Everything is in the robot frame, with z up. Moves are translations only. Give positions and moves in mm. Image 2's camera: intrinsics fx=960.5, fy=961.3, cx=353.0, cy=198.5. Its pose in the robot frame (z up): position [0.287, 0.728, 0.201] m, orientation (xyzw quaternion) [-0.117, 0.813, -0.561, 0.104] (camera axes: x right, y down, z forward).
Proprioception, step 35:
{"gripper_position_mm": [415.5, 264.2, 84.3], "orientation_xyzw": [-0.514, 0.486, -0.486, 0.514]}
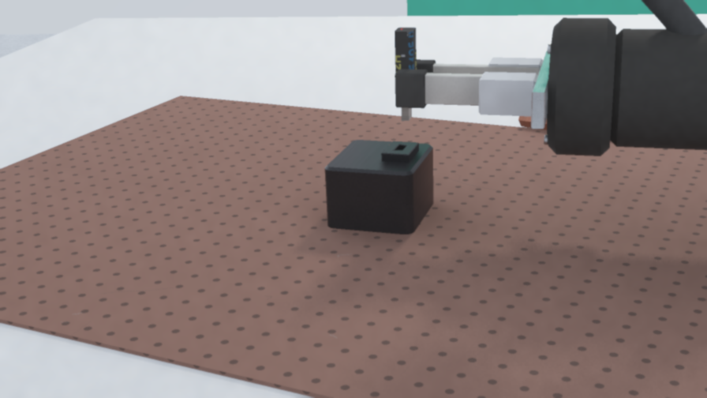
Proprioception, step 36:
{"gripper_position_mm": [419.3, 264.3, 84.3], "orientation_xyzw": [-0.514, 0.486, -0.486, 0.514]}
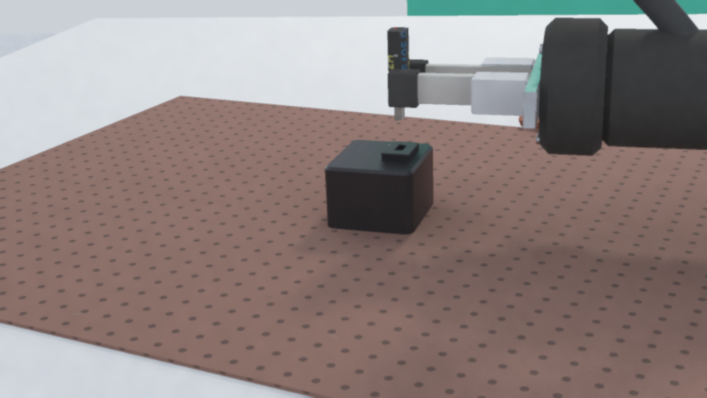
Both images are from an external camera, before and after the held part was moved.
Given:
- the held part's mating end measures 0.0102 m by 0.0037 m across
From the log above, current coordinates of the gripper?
[419.3, 264.3, 84.3]

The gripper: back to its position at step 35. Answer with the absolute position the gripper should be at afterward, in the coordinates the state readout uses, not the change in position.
[415.5, 264.2, 84.3]
